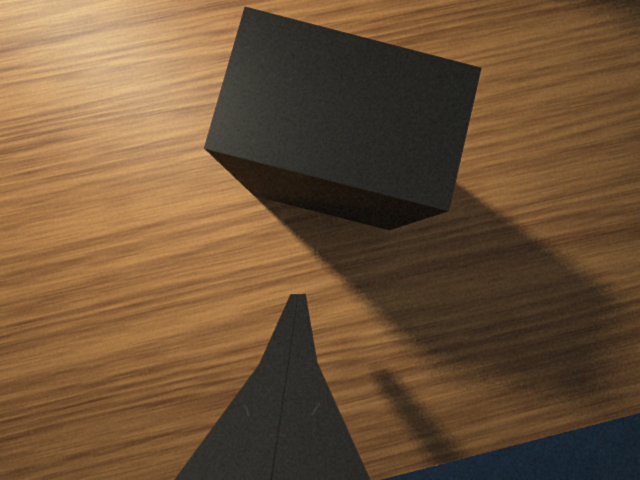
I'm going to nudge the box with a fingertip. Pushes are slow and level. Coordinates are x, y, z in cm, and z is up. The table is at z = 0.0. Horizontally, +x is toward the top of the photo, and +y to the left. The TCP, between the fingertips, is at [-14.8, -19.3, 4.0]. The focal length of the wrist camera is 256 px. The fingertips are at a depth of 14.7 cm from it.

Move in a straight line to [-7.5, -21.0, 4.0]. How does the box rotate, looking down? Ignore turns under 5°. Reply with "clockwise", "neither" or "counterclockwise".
neither

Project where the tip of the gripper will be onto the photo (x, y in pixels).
[326, 174]

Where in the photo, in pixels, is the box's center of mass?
[336, 149]

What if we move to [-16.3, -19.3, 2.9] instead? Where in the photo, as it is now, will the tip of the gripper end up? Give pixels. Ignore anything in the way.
[299, 321]

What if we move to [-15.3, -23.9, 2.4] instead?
[371, 303]

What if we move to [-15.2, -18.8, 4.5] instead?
[288, 309]
